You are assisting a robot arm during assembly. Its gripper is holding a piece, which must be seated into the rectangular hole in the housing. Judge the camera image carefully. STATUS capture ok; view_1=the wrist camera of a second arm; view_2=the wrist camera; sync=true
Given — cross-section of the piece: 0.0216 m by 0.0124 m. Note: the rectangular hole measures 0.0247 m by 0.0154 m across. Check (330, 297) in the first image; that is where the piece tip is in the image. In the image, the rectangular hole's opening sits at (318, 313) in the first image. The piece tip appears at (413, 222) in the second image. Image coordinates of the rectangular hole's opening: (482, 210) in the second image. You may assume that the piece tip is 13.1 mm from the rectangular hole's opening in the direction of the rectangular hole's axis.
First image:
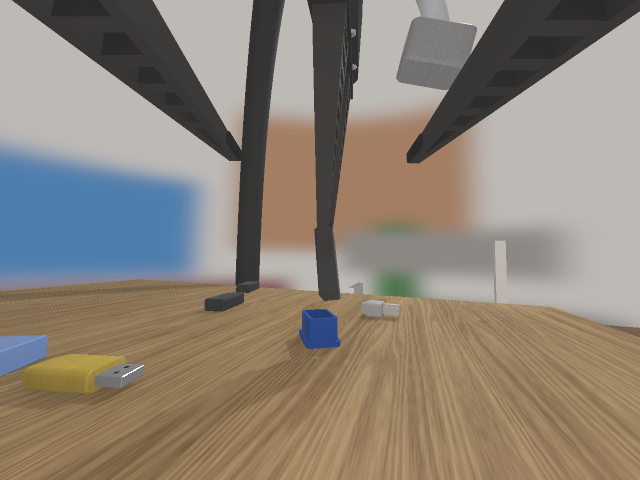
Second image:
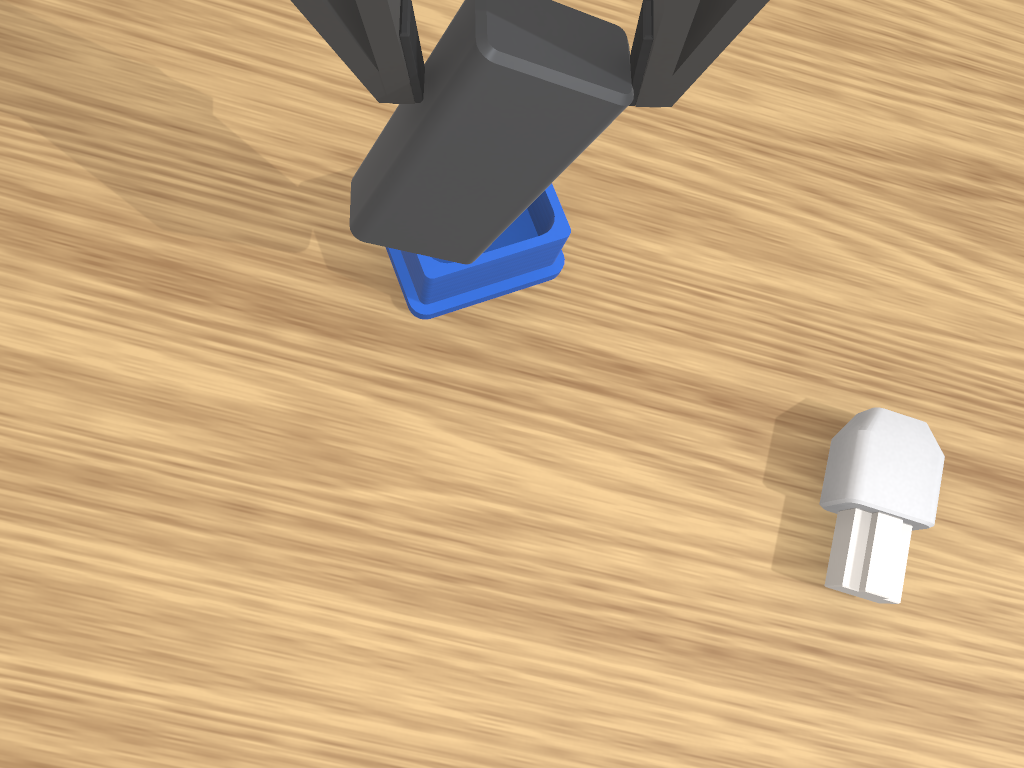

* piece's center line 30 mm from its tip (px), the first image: (326, 253)
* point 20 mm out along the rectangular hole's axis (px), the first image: (319, 284)
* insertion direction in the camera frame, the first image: [-0.02, 1.00, -0.06]
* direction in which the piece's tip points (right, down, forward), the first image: [0.07, 0.92, -0.40]
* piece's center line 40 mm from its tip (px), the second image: (534, 70)
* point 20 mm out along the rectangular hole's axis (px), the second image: (499, 157)
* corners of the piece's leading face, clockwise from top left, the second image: (355, 179), (468, 207), (469, 263), (353, 237)
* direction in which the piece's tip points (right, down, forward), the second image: [-0.47, 0.33, 0.82]
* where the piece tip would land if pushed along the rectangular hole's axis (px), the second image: (409, 252)
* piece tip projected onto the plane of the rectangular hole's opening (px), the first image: (330, 318)
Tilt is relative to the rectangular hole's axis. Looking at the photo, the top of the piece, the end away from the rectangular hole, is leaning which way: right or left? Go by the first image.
left
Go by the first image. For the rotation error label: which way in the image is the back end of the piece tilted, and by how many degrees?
Left, 5.4°
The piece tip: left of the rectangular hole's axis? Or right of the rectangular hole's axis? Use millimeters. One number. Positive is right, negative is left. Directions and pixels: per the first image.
7
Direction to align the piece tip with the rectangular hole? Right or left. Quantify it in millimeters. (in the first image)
left, 7 mm
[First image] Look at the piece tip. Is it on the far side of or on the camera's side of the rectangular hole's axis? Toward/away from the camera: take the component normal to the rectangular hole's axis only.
camera's side
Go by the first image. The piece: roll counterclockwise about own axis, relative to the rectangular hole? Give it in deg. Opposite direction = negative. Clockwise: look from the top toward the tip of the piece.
-22.0
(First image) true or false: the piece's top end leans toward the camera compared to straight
false
